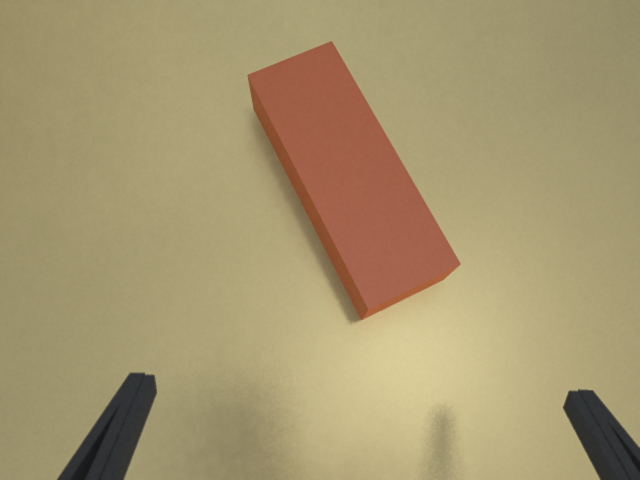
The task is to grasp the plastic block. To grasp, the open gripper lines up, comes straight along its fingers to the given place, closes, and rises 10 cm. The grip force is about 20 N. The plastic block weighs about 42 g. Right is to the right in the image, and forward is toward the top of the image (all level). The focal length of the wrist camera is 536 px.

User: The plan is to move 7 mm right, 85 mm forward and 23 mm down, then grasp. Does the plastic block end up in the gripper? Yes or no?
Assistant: No
